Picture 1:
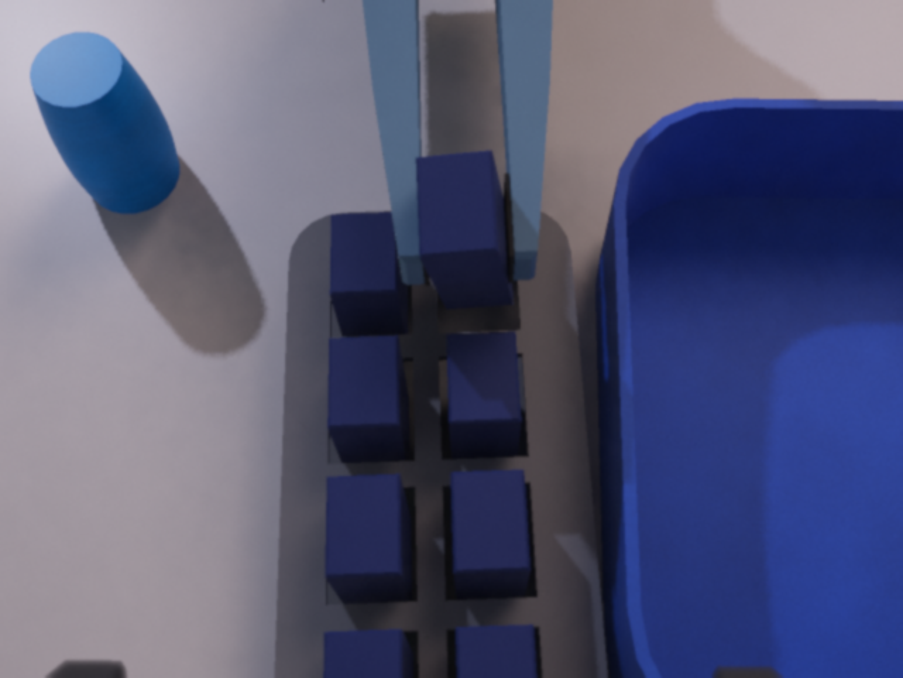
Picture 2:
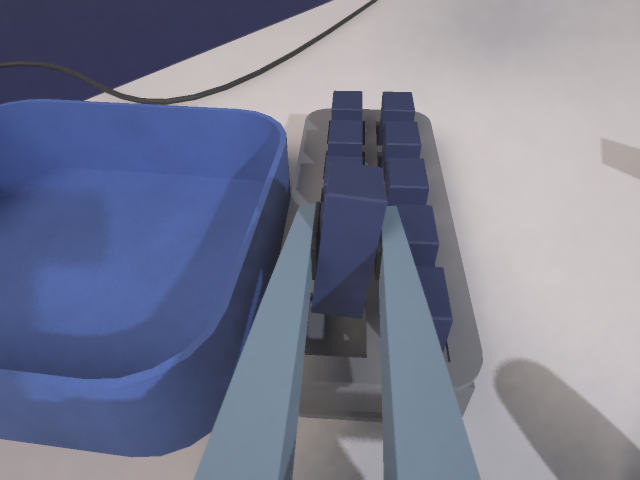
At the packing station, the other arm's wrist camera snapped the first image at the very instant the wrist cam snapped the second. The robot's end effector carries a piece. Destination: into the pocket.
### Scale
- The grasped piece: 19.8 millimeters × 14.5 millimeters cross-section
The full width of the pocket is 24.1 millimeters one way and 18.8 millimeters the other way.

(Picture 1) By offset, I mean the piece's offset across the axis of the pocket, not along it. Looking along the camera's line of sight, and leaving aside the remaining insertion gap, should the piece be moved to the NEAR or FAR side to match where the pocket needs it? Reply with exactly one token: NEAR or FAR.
FAR
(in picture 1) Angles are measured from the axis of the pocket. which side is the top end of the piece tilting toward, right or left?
left
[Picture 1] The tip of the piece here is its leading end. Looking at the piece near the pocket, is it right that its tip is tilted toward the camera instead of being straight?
No
